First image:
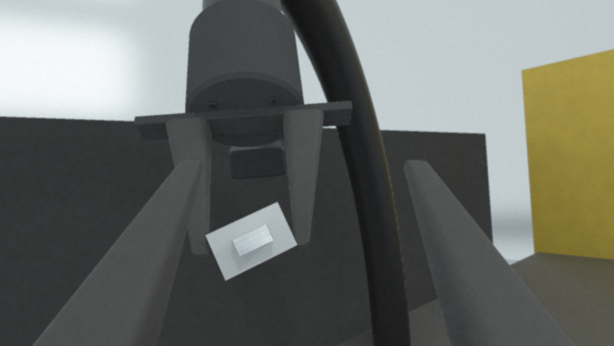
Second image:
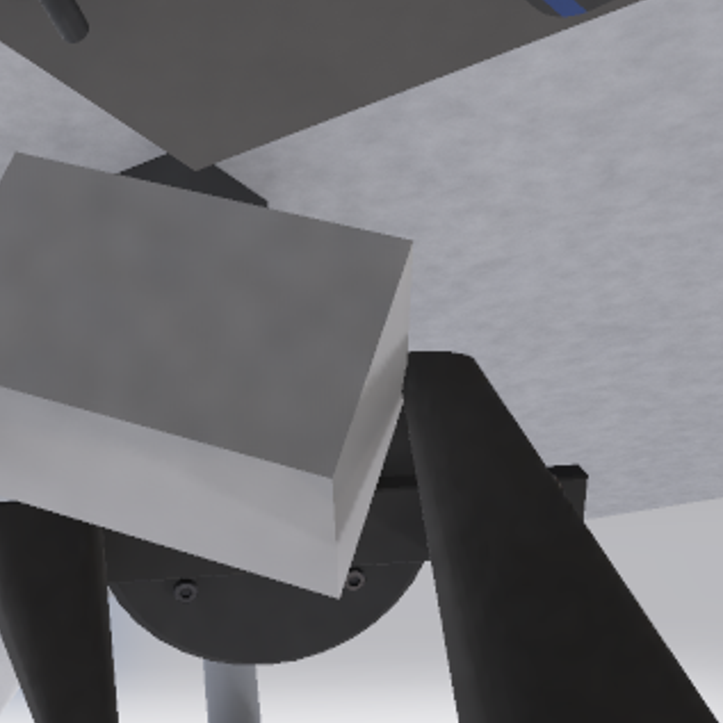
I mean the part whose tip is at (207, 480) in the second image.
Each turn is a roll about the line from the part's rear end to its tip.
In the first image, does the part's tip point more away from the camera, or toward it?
Toward
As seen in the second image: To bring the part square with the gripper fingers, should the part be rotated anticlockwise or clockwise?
Anticlockwise
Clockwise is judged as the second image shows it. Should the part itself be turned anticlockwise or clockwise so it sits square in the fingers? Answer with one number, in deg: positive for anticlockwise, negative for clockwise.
+20
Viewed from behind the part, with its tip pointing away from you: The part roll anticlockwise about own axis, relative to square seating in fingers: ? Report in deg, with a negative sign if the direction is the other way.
-20
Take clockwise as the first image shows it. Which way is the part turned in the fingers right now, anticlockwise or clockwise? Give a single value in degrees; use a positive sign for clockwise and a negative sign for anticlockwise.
-20
